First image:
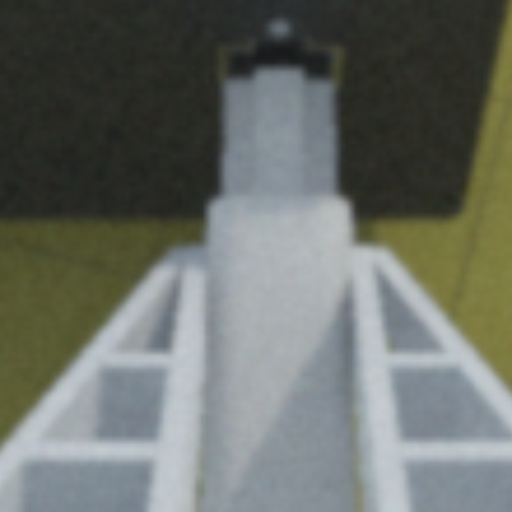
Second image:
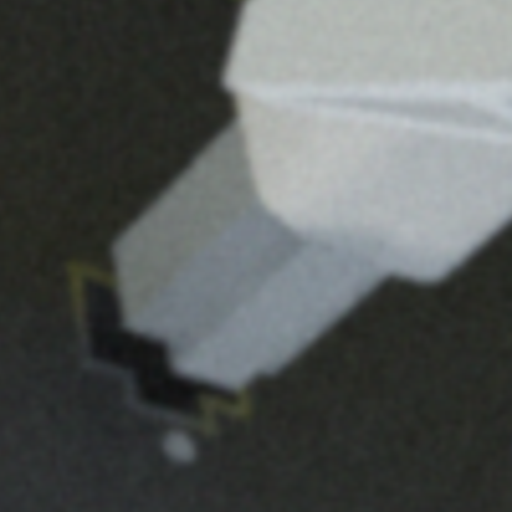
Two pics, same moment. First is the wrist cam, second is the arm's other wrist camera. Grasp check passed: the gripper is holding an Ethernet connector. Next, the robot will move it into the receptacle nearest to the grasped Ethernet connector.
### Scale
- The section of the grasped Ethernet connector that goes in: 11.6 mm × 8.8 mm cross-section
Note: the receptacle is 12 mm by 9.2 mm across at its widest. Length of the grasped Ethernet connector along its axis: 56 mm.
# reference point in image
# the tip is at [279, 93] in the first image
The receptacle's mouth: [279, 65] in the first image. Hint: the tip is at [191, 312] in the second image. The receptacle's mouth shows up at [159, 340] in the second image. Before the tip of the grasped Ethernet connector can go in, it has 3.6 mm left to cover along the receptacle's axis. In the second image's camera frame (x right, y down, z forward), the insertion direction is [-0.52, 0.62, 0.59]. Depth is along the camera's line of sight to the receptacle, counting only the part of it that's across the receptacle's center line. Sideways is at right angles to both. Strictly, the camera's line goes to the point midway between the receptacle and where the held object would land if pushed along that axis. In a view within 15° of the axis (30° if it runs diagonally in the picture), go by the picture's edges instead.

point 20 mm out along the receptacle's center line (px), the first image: [279, 231]
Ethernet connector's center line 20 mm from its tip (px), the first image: [279, 262]
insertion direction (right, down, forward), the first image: [0.00, -0.85, 0.53]
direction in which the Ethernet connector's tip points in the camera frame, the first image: [0.00, -0.85, 0.53]
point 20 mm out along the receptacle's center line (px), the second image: [349, 161]
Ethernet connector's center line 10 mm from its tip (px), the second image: [284, 223]
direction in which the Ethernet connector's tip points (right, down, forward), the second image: [-0.52, 0.62, 0.59]
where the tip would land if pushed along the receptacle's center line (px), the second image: [160, 341]
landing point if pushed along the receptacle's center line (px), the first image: [279, 65]
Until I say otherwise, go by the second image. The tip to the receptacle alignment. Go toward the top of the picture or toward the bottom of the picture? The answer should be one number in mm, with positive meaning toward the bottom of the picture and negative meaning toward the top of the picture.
0
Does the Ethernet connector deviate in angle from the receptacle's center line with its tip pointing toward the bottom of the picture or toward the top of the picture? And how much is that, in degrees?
0°
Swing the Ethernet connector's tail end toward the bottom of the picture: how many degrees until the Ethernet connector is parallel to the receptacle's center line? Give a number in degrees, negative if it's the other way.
0
